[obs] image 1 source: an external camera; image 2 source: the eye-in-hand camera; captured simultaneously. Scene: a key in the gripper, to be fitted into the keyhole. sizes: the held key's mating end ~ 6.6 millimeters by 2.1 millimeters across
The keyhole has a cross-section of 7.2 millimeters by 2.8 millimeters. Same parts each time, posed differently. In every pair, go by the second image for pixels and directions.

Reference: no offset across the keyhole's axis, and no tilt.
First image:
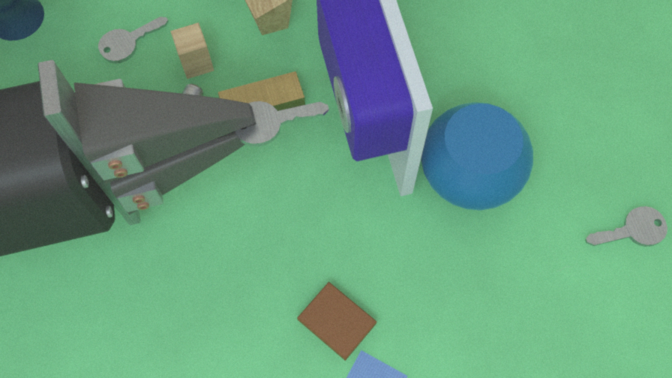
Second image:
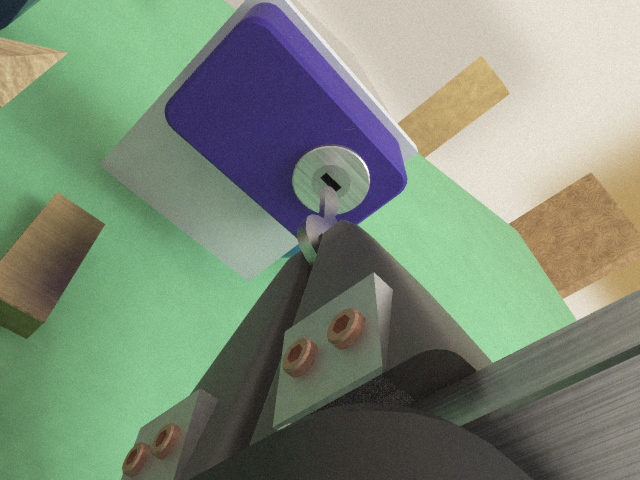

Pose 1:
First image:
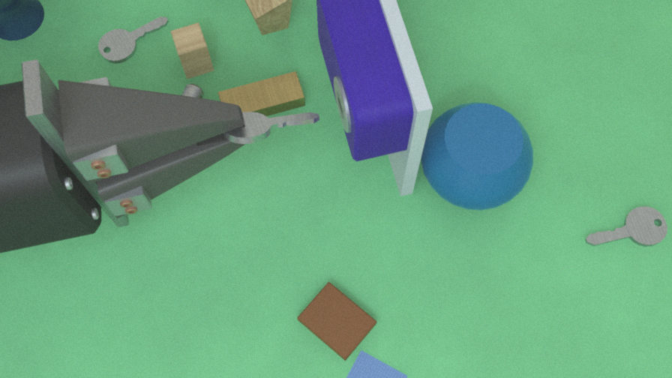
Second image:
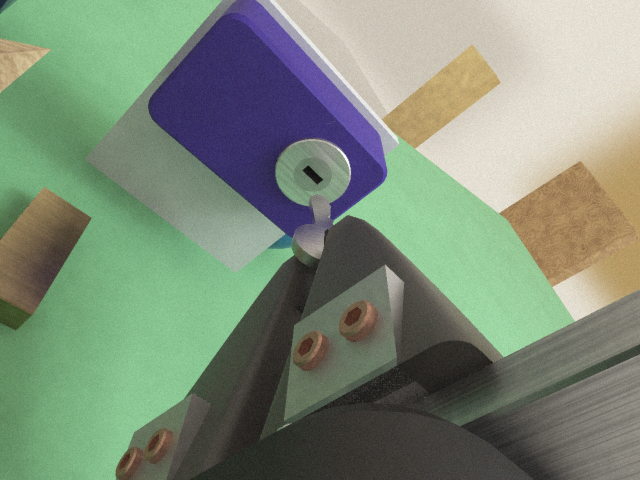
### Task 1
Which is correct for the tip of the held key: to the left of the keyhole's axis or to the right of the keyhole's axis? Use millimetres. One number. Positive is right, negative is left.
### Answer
2
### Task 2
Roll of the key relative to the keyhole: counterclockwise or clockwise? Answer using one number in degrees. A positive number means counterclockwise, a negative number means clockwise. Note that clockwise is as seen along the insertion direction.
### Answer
29.7
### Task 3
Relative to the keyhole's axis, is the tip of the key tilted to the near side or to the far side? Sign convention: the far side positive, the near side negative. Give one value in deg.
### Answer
6.7

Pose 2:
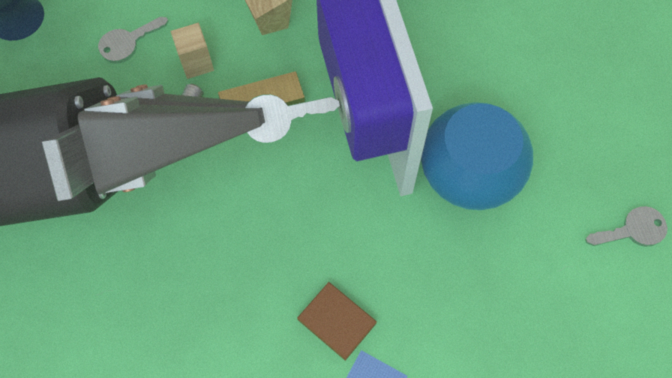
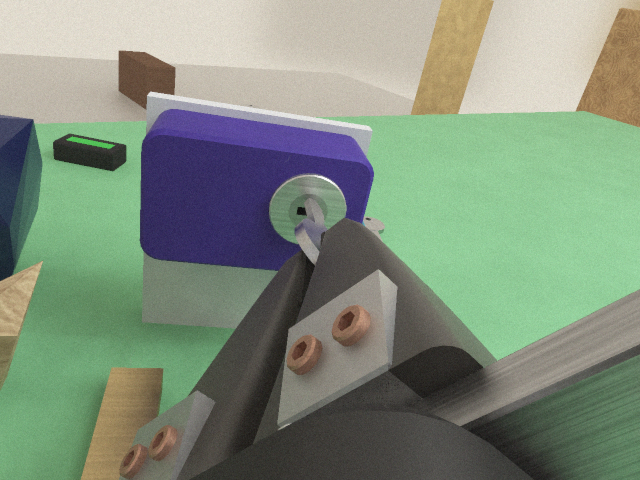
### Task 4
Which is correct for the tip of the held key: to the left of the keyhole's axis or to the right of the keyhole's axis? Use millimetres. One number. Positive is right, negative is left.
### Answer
2
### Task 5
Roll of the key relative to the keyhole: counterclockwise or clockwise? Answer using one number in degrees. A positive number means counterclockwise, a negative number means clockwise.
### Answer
-36.0
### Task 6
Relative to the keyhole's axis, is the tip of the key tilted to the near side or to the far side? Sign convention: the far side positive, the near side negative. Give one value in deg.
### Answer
0.8

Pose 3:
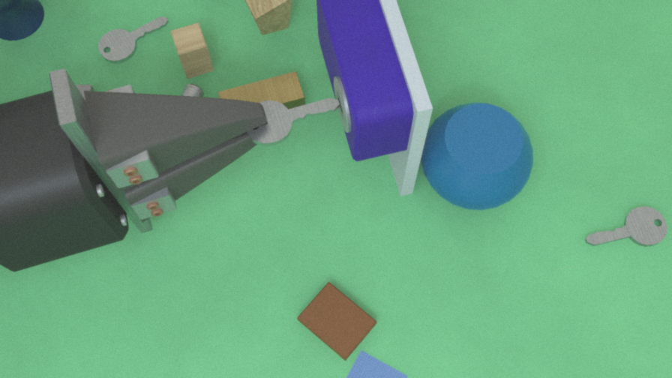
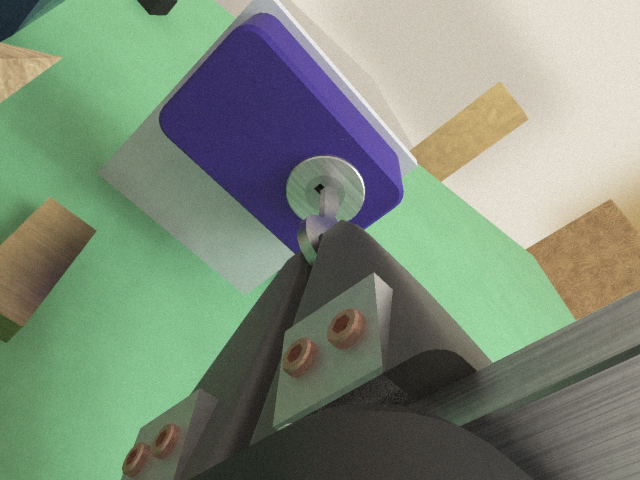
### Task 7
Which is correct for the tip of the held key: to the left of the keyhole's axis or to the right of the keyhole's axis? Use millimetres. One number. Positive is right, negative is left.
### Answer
2
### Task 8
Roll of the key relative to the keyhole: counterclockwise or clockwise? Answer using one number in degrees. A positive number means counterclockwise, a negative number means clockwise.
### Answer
0.0
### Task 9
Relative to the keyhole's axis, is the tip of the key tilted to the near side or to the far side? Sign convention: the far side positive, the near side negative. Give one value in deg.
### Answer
-2.3

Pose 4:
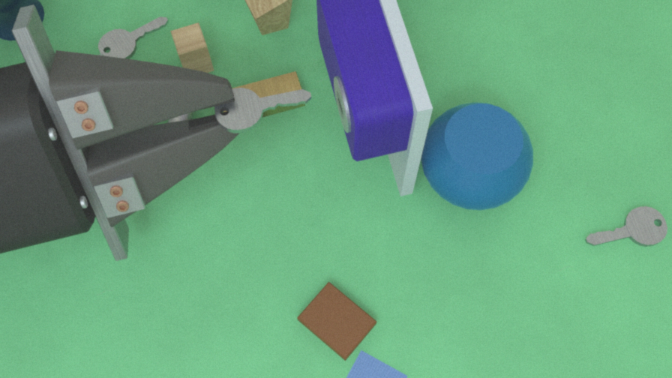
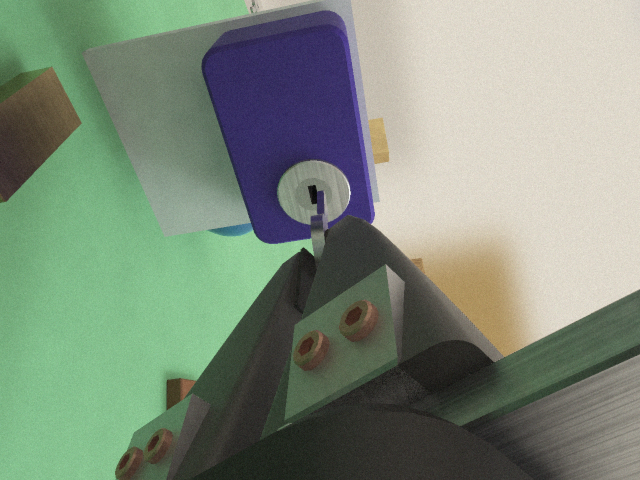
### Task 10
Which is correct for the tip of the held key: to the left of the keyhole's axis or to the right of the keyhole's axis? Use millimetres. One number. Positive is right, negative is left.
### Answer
3
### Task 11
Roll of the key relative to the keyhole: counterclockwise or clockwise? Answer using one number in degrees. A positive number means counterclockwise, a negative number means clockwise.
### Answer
0.3
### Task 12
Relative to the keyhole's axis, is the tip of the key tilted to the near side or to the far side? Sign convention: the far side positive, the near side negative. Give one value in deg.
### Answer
0.6
